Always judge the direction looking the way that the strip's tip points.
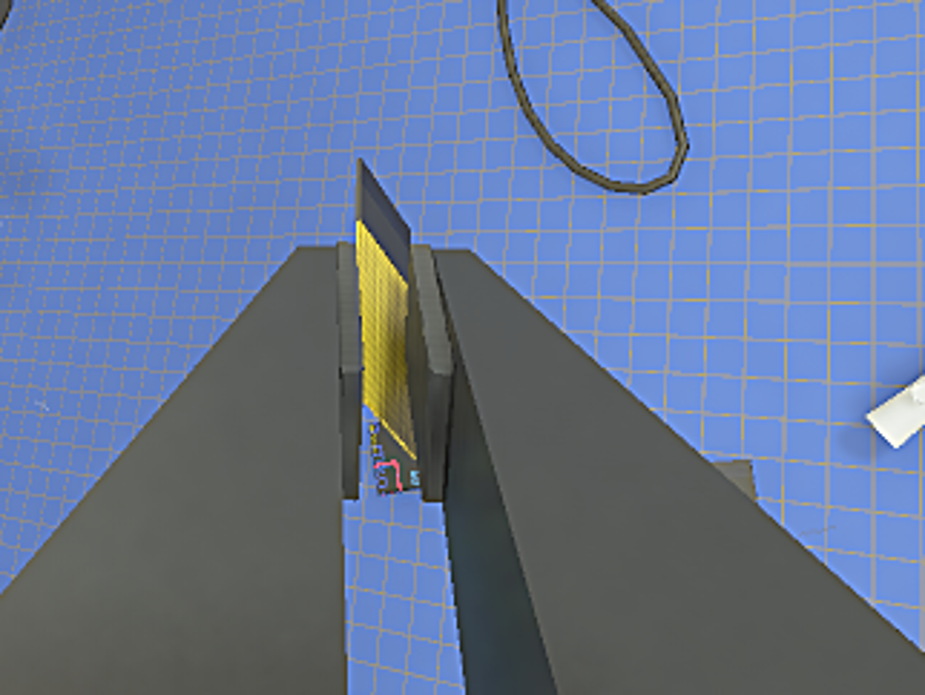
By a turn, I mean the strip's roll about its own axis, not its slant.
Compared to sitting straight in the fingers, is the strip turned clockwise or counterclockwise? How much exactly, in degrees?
counterclockwise, 27.8°
